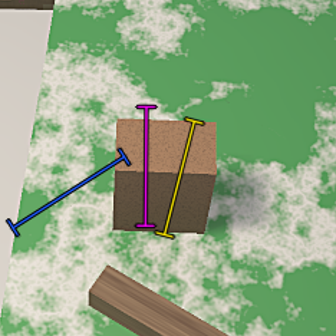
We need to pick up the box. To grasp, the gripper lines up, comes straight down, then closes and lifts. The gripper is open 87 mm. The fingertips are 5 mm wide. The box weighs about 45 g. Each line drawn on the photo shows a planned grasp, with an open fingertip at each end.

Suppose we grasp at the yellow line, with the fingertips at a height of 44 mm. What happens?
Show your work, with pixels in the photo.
Open fingertips: (164, 234) and (194, 121)
Way in: clear.
The fingers overlap it by 33 mm from their tips.
Width at the pads: 39 mm
Once gripped, the pads press on it about 10° from head-on.
Weight: about 45 g
Center of mass: (162, 178), 11 mm horizontally from the middle of where it's gripped
The pads can hold that.
Answer: It's held firmly, and lifts cleanly.
